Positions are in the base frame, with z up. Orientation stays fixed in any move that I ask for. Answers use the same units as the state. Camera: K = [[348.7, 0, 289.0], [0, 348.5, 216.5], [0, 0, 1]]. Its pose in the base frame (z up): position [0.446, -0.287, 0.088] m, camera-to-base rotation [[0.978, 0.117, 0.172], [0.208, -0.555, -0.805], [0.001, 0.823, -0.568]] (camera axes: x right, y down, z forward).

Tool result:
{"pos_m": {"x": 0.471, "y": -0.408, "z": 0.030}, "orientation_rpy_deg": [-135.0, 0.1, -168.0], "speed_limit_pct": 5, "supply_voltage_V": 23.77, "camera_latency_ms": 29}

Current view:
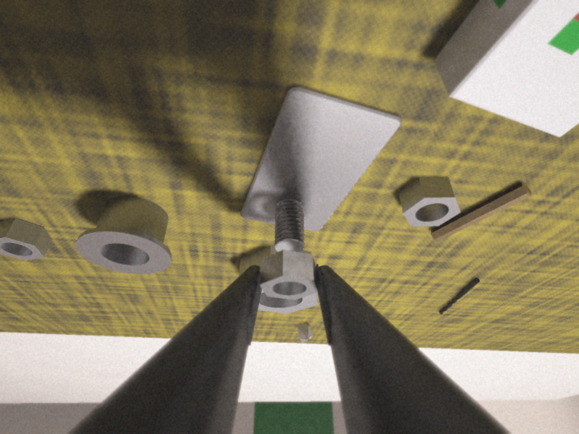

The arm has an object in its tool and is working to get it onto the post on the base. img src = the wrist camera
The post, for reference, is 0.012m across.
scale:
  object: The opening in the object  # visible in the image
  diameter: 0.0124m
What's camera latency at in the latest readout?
29 ms
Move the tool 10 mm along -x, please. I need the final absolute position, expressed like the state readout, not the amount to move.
{"x": 0.461, "y": -0.408, "z": 0.030}
